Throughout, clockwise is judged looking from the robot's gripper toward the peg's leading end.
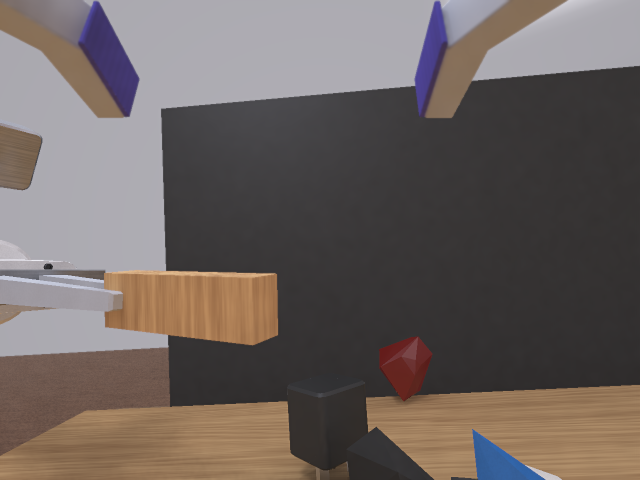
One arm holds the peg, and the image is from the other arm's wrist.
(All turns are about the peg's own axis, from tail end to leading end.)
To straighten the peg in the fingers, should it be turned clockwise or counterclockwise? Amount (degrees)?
counterclockwise, 4°
